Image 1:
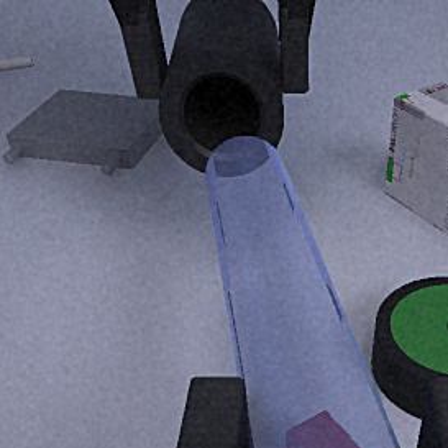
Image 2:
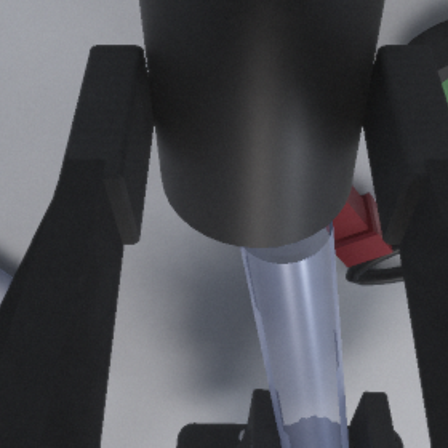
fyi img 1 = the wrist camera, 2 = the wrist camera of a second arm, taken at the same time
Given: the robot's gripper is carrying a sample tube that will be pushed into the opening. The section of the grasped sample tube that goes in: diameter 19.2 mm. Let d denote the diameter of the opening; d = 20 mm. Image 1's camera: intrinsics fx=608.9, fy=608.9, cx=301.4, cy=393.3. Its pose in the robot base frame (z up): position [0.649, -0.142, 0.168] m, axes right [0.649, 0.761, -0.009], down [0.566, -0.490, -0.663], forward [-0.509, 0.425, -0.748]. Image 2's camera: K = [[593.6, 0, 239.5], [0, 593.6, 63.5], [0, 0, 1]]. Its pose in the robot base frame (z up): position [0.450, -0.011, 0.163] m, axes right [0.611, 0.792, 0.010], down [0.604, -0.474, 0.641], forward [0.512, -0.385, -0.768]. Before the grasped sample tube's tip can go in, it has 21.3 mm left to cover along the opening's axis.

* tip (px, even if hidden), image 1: (245, 174)
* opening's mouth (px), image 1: (222, 118)
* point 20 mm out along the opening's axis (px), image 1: (218, 154)
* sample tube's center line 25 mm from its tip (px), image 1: (258, 222)
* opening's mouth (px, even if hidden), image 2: (256, 165)
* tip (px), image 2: (284, 220)
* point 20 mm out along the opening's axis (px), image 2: (254, 236)
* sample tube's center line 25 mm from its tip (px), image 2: (294, 296)
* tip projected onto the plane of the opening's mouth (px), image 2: (289, 145)
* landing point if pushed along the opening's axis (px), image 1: (246, 135)
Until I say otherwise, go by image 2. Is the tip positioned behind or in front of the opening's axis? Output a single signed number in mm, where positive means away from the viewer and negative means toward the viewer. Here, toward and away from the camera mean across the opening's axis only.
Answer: 5
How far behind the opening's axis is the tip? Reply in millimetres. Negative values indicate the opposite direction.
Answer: 5
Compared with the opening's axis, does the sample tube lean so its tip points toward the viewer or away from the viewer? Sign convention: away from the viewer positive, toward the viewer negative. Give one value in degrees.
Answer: 4
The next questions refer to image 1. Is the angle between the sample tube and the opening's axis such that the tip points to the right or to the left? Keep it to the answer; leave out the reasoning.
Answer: left
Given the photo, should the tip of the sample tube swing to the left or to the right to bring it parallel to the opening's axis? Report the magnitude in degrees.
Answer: 7° right
